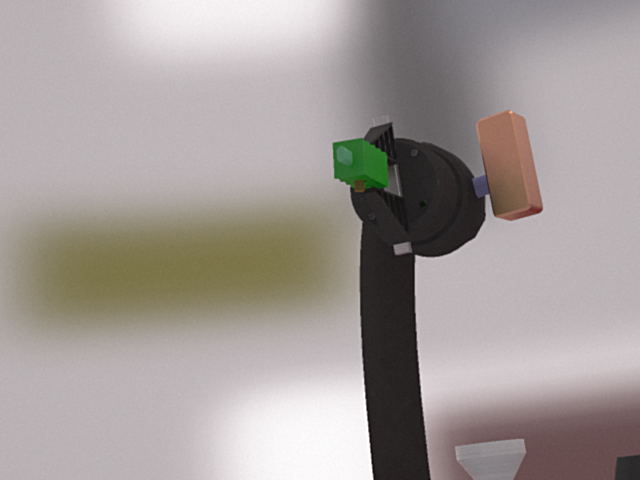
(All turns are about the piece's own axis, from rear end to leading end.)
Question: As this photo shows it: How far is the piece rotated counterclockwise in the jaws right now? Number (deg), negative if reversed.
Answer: -6
